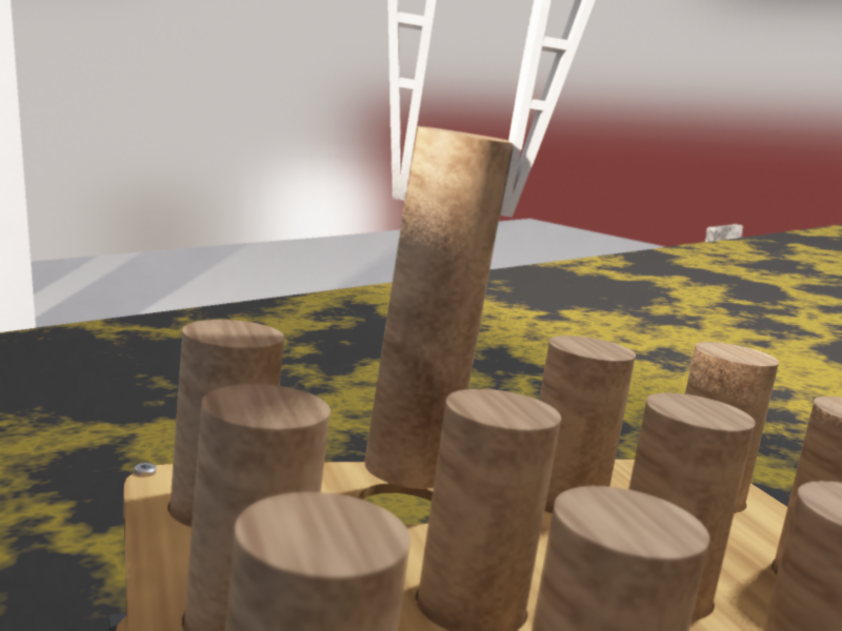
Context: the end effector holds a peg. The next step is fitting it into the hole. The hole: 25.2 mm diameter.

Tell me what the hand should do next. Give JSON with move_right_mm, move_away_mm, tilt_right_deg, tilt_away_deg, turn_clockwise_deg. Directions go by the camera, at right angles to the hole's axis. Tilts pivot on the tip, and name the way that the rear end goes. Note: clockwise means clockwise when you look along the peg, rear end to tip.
{"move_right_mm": 0.0, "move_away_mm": -0.1, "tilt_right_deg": -1, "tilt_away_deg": 1, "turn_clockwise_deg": 0}
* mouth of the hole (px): [403, 502]
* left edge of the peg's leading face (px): [364, 461]
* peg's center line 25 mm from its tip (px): [423, 382]
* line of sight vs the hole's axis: 65 degrees
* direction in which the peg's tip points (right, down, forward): [-0.16, 0.96, 0.24]
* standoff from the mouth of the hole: 10.1 mm
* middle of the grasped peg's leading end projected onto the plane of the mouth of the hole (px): [403, 502]
